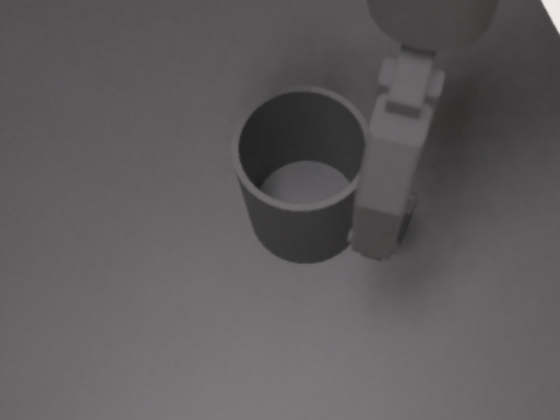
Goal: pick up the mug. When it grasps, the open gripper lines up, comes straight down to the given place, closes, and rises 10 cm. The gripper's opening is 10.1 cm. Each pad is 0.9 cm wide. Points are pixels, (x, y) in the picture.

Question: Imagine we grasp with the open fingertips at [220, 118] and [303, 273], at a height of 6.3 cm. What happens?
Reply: It slips out as the fingers close.
